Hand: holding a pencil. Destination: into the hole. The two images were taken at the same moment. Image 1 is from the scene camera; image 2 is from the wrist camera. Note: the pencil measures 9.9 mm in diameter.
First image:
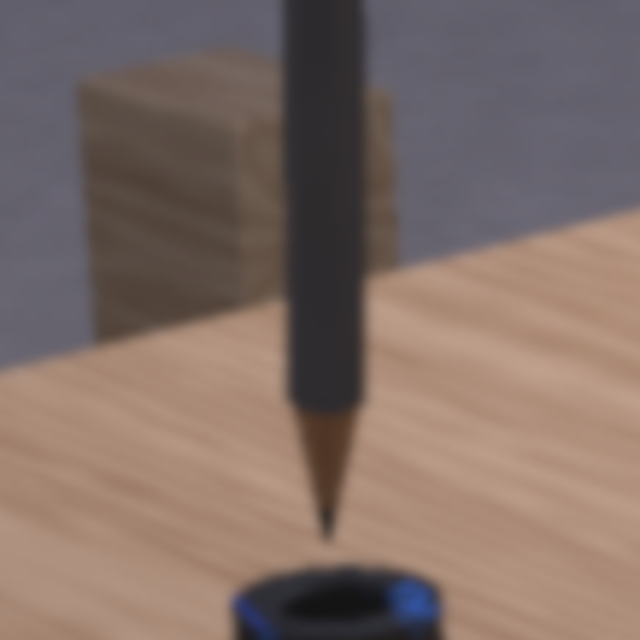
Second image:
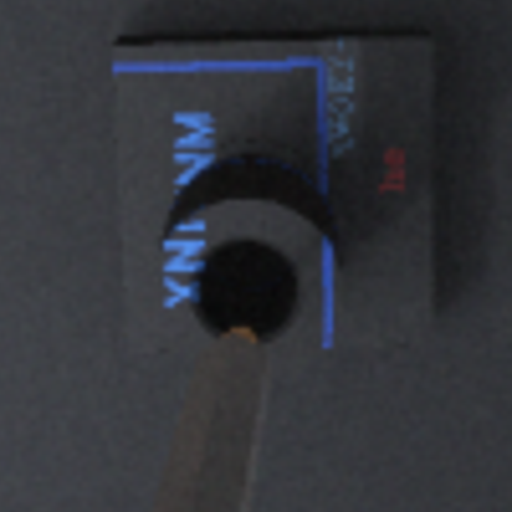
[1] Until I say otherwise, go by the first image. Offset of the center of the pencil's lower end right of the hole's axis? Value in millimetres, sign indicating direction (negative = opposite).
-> -0.7
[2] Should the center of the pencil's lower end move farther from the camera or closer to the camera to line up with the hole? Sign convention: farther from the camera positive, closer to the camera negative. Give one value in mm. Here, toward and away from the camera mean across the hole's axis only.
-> -2.8
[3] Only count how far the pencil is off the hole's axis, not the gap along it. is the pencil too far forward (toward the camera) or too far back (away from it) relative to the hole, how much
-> too far back, 2.8 mm
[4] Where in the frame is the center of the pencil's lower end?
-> [327, 540]
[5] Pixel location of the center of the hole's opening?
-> [336, 600]
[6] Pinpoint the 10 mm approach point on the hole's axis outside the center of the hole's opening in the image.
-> [332, 521]
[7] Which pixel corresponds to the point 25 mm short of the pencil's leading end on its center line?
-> [325, 337]
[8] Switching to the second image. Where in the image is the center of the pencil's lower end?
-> [244, 327]
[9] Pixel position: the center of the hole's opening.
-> [246, 292]
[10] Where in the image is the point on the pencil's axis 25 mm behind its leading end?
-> [229, 392]
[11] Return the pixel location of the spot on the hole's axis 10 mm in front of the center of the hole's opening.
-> [244, 314]
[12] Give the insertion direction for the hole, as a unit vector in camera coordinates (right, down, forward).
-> [0.03, -0.31, 0.95]
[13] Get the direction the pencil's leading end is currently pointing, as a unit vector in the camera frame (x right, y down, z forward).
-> [0.07, -0.30, 0.95]
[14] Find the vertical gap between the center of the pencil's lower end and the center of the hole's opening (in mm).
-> 6.6
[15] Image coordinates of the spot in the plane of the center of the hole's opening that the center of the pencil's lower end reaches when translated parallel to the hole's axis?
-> [245, 312]
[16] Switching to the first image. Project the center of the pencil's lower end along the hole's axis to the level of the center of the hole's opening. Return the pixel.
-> [330, 592]
